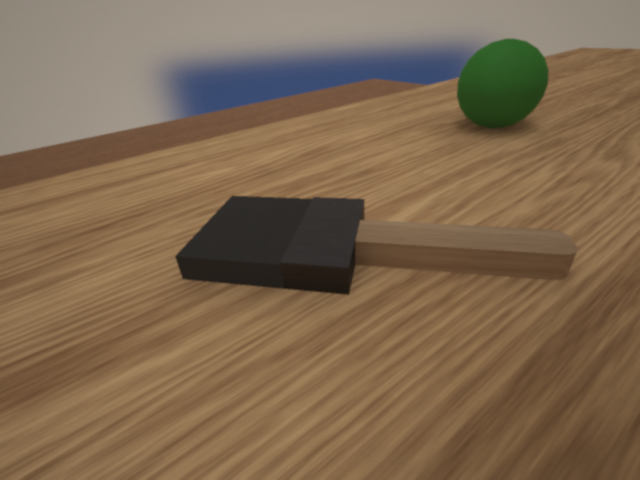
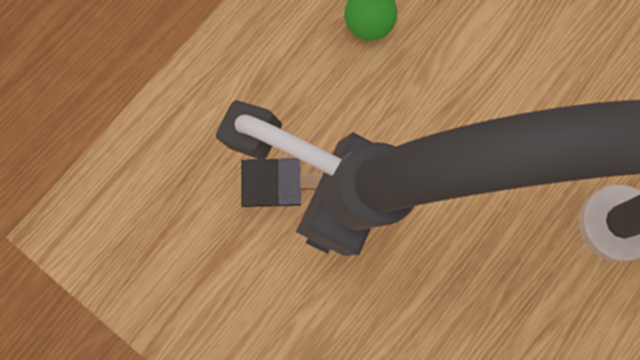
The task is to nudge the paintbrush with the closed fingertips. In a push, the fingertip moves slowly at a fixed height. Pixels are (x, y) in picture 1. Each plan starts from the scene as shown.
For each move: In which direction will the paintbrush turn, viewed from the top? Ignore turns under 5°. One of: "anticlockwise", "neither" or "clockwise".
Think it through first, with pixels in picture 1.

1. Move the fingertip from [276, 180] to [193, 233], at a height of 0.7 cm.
Center of mass: [335, 240]
Looking along the push, its line passes 6.3 cm right of the center of mass.
Pushing on the right turns it counterclockwise.
Answer: anticlockwise

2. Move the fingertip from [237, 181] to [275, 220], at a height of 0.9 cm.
Center of mass: [335, 240]
Looking along the push, its line passes 1.7 cm right of the center of mass.
Pushing on the right turns it counterclockwise.
Answer: anticlockwise

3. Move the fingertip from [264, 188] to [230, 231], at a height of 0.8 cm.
Center of mass: [335, 240]
Looking along the push, its line passes 5.0 cm right of the center of mass.
Pushing on the right turns it counterclockwise.
Answer: anticlockwise

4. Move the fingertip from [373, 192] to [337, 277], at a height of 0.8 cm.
Center of mass: [335, 240]
Looking along the push, its line passes 0.8 cm left of the center of mass.
Pushing on the left turns it clockwise.
Answer: clockwise

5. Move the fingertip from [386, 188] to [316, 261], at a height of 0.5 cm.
Center of mass: [335, 240]
The line of the push goes through the center of mass.
That leaves almost no lever to turn it.
Answer: neither

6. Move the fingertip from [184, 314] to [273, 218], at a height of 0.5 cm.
Center of mass: [335, 240]
Looking along the push, its line passes 3.7 cm left of the center of mass.
Pushing on the left turns it clockwise.
Answer: clockwise
